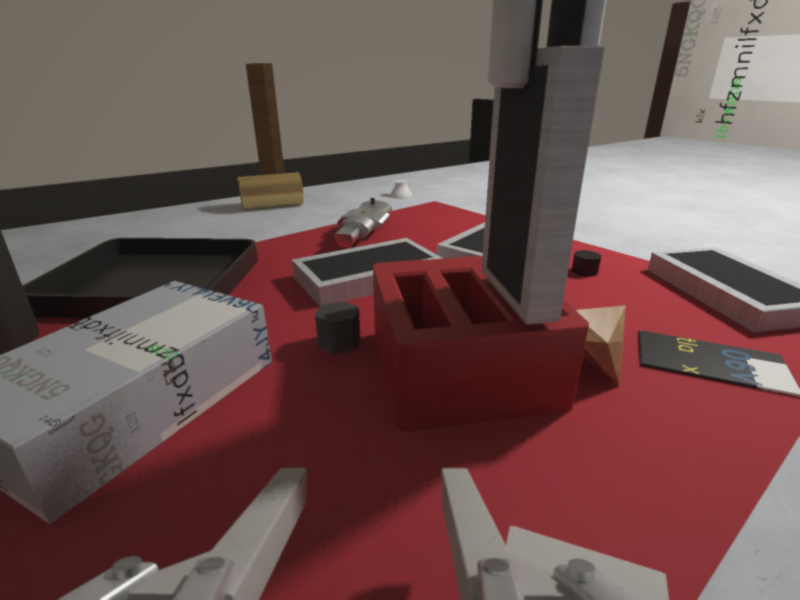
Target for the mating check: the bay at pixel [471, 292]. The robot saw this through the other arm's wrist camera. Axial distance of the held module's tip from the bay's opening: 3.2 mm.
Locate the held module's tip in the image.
(516,294)
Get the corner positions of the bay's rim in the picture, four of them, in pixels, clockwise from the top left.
(440,270), (469,268), (509,319), (474,322)
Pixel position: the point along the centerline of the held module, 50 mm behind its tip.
(529,178)
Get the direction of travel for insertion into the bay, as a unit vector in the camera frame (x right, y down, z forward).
[0.01, 0.90, 0.44]
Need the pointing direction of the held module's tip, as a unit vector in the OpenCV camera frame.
[0.01, 0.90, 0.44]
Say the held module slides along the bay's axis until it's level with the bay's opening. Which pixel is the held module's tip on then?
(515,300)
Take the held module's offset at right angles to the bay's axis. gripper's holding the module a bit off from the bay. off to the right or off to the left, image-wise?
to the right
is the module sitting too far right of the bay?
yes
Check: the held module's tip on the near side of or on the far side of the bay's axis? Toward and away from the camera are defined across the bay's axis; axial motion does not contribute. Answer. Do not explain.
near side
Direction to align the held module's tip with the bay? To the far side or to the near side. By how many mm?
far side, 5 mm
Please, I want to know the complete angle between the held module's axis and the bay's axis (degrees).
0°
